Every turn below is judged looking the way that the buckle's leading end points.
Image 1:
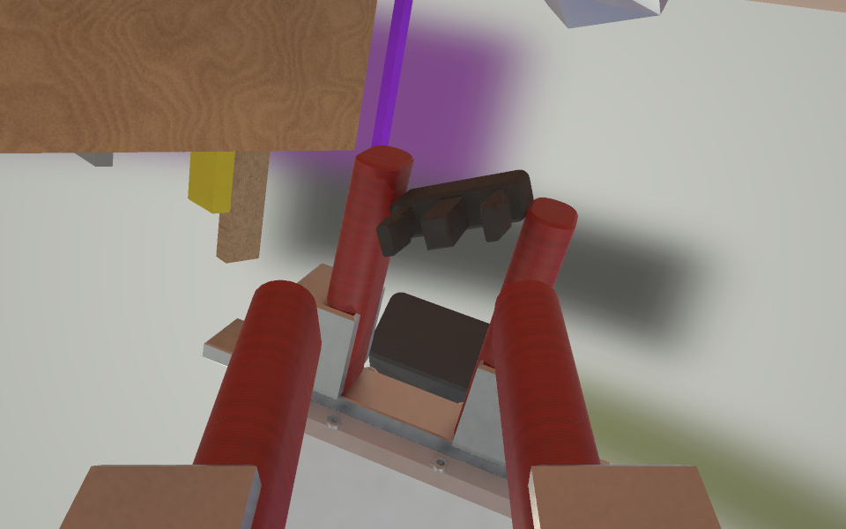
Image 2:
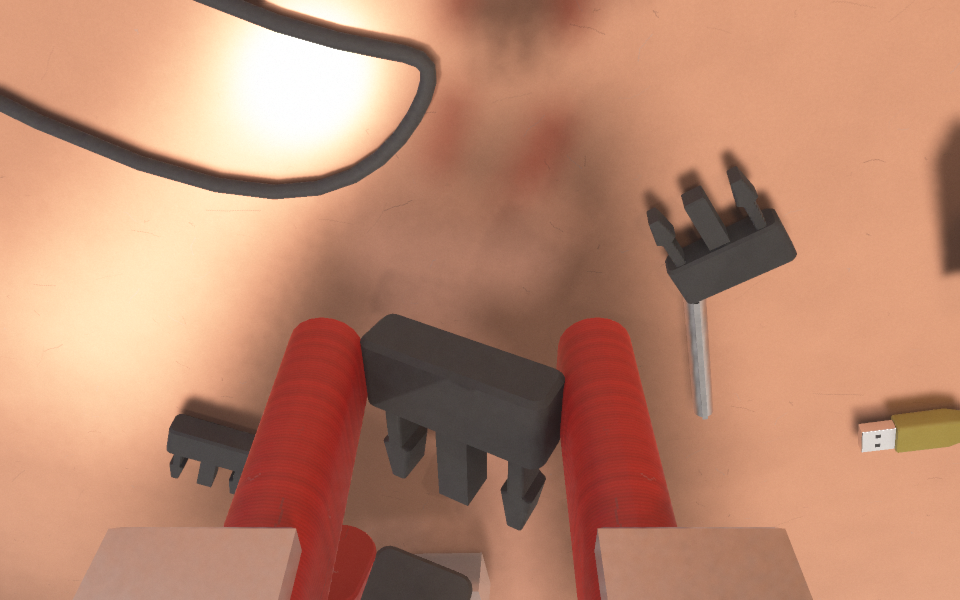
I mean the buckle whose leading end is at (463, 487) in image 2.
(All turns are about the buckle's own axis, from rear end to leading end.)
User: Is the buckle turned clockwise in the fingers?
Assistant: Yes
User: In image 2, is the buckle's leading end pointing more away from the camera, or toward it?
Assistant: Away
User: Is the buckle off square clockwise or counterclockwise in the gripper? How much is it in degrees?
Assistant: 28 degrees clockwise
